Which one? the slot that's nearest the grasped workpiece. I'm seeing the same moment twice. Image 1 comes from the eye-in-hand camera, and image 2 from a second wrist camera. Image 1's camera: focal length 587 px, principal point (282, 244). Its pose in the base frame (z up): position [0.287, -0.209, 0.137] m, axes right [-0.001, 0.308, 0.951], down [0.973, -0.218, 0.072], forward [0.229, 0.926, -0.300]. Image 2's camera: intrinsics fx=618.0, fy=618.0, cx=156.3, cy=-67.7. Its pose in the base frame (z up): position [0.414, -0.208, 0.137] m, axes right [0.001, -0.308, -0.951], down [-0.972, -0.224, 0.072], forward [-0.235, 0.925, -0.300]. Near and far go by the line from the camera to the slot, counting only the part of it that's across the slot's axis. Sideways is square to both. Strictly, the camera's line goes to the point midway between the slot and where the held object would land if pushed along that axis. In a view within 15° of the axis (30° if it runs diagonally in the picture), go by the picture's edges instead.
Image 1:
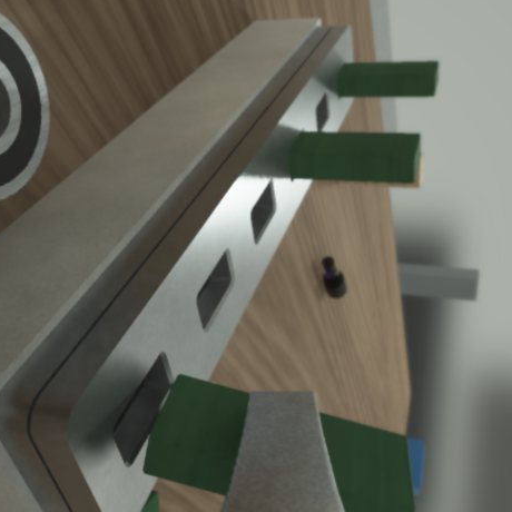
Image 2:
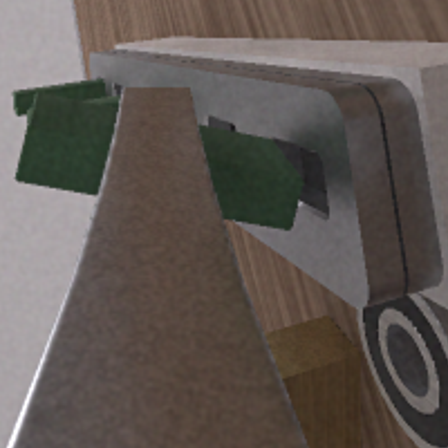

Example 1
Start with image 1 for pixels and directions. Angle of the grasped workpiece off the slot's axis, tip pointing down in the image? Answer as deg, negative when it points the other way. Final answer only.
-5.0
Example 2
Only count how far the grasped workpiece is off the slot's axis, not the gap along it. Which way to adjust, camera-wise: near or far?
Far.
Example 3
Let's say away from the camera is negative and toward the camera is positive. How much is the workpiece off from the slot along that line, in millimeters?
+1.3 mm
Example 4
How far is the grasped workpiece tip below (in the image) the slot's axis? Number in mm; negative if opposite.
1.9
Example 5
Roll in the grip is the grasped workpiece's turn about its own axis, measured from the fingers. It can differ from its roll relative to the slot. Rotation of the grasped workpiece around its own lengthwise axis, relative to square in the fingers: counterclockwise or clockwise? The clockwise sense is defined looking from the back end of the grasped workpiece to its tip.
Counterclockwise
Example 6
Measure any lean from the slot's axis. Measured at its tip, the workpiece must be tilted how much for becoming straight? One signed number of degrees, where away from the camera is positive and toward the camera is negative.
+19.5°
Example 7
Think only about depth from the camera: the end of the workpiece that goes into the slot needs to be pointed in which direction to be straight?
Away from the camera
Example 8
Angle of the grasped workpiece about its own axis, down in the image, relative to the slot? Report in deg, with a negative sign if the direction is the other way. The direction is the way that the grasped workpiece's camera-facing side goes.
-13.0
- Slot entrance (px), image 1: (146, 407)
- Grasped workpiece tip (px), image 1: (161, 420)
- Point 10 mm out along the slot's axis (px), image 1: (194, 415)
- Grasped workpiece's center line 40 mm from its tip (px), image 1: (369, 477)
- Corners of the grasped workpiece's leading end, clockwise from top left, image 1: (177, 374), (171, 407), (142, 472), (149, 436)
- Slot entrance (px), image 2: (295, 174)
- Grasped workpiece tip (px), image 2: (281, 181)
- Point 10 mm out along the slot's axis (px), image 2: (247, 185)
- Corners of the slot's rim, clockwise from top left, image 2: (268, 138), (319, 156), (328, 217), (275, 190)
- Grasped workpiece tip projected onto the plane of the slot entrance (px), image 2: (302, 177)
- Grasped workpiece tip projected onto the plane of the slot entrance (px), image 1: (141, 416)
